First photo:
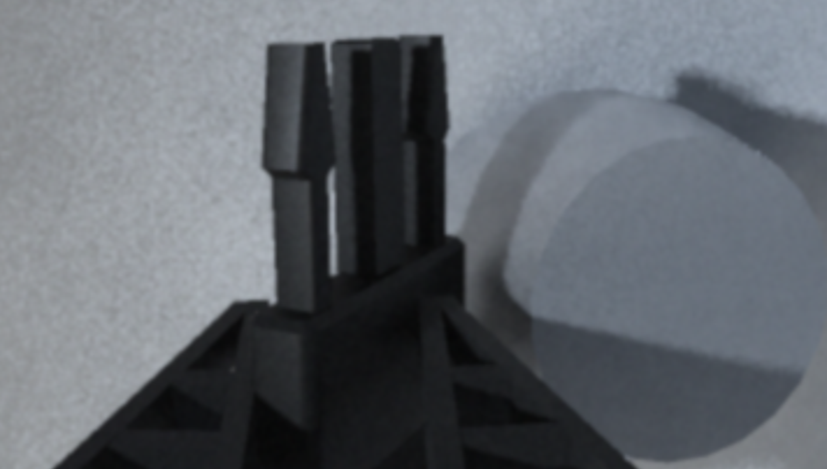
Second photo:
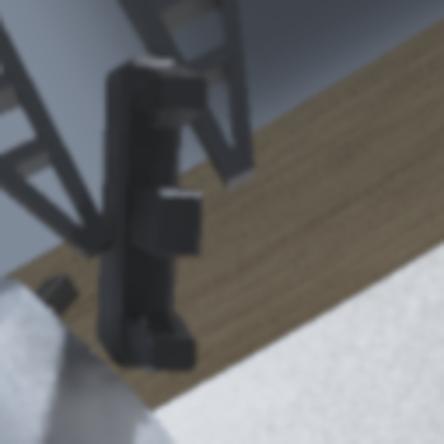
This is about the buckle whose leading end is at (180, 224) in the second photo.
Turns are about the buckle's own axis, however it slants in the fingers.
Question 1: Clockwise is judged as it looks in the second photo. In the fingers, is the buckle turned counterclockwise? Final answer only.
no

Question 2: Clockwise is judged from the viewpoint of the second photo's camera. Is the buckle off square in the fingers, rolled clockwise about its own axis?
yes
